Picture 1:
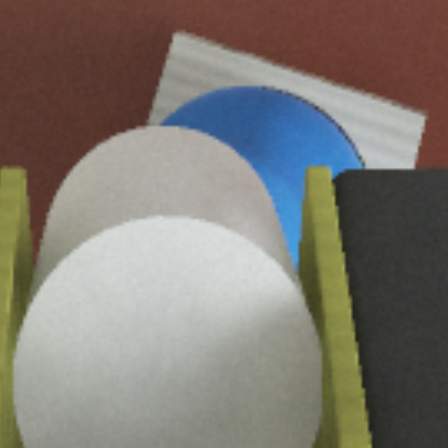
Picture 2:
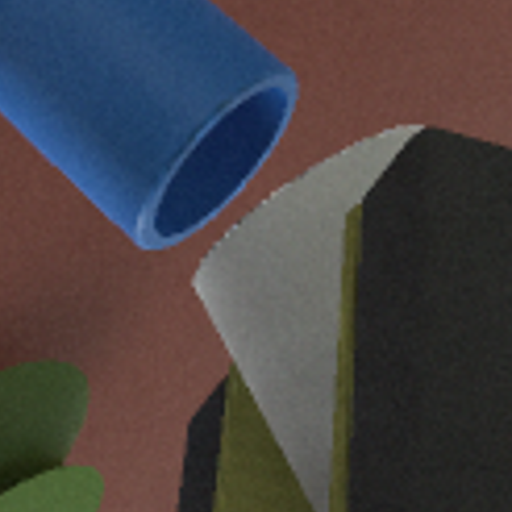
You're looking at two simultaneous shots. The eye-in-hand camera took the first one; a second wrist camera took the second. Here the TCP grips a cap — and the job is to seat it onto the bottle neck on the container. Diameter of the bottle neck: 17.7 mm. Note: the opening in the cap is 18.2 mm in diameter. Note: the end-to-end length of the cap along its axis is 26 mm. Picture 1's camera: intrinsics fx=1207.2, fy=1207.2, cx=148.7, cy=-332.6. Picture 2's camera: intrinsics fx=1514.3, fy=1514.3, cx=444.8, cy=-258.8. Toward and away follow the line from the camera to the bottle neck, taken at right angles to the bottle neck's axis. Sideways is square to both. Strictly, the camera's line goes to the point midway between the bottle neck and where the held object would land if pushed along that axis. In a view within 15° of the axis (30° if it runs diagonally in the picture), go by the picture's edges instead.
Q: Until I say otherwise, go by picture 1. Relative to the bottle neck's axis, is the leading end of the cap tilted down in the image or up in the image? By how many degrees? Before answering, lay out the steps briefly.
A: Leading end at (162, 248)
20 mm back along its center line: (167, 344)
If it were straight, that would be at (114, 277)
The difference has a component of 66.9 px down in the image
At about 15.22 px/mm, that's 66.9 / 15.22 = 4.4 mm
Its rear end leans asin(4.4 / 20) = 13° that way, so its leading end points up in the image
Answer: 13 degrees up
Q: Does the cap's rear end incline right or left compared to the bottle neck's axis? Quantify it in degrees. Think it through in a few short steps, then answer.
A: Leading end at (162, 248)
20 mm back along its center line: (167, 344)
If it were straight, that would be at (114, 277)
The difference has a component of 50.2 px right
At about 13.31 px/mm, that's 50.2 / 13.31 = 3.8 mm
Its rear end leans asin(3.8 / 20) = 11° that way, so its leading end points left
Answer: 11 degrees right
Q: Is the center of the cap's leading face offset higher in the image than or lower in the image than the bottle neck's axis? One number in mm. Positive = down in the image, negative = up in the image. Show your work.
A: Leading end at (162, 248), bottle neck at (196, 255)
Gap along the axis ≈ 8.3 mm
Pushed straight on, it lands at (178, 239)
Its miss has a component of 15.6 px up in the image
Scale that way ≈ 11.55 px/mm
Offset = 15.6 / 11.55 = 1.4 mm
Answer: -1.4
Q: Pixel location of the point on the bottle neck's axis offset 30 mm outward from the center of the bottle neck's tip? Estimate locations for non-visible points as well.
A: (132, 302)
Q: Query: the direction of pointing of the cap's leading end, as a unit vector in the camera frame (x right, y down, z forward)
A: [0.00, 0.13, 0.99]
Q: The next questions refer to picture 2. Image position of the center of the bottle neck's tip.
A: (222, 161)
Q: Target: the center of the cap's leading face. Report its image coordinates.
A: (315, 206)
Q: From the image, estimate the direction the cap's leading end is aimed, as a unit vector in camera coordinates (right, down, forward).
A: [-0.54, -0.72, 0.43]
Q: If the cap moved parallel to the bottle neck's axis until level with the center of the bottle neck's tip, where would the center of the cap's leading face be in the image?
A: (239, 139)
